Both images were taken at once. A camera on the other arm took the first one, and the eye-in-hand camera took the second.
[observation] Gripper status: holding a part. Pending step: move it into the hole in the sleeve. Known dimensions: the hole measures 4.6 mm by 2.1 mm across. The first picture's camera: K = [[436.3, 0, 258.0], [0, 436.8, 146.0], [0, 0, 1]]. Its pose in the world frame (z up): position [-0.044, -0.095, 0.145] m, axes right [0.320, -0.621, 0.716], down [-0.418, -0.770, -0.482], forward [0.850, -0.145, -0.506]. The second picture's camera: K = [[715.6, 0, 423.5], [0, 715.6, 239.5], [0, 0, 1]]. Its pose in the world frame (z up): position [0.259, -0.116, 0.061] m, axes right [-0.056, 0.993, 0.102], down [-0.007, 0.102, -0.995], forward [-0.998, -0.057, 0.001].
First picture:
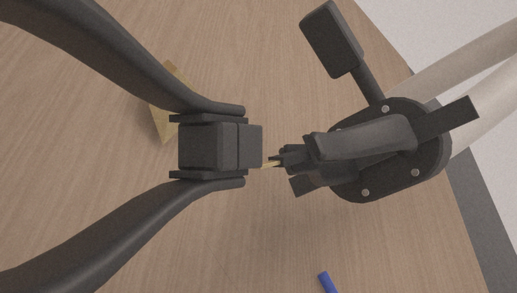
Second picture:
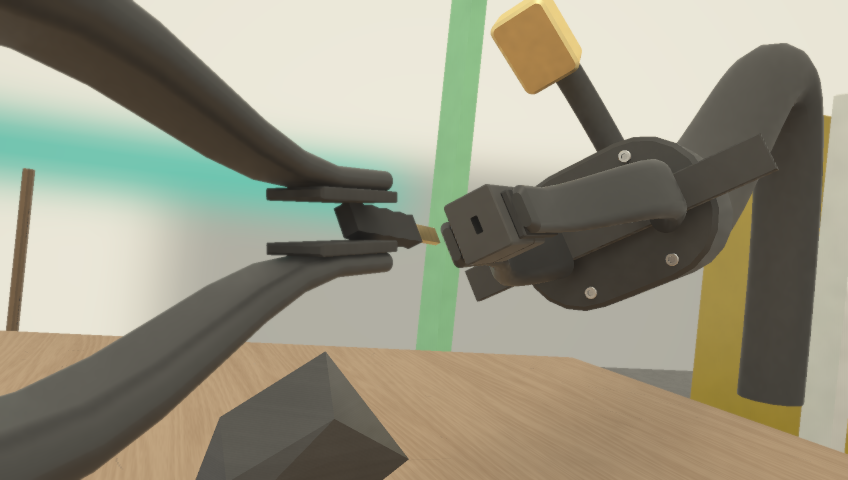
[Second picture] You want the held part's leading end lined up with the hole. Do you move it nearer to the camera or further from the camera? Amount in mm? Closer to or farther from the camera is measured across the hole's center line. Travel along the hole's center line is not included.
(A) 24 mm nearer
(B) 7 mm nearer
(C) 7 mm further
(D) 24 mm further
B
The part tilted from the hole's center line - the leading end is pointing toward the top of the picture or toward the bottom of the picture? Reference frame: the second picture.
down
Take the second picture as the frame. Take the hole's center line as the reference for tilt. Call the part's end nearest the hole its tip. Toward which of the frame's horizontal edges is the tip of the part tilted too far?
Toward the bottom edge
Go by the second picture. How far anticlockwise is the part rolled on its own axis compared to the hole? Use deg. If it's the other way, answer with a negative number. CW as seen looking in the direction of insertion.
+1
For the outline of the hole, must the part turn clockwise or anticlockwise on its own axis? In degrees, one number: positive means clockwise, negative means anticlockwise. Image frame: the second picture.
+1
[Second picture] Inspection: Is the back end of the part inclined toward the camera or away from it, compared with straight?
The back end is inclined 4° toward the camera.
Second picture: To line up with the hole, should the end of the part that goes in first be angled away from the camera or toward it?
toward
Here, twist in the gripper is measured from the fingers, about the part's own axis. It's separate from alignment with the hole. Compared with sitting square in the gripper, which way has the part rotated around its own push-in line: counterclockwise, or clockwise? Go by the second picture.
It has rotated counterclockwise, by 25 degrees.
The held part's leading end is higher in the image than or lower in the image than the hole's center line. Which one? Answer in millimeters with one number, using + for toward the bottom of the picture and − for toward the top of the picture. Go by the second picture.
+3
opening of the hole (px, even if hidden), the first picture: (241, 146)
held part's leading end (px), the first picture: (256, 167)
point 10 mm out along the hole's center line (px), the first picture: (256, 146)
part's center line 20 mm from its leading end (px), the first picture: (284, 159)
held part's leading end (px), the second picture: (435, 236)
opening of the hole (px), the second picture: (476, 224)
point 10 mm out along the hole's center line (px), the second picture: (458, 225)
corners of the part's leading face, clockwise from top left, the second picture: (429, 230), (434, 227), (440, 243), (435, 245)
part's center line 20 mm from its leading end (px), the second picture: (396, 229)
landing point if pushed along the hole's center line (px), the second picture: (452, 236)
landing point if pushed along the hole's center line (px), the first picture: (242, 168)
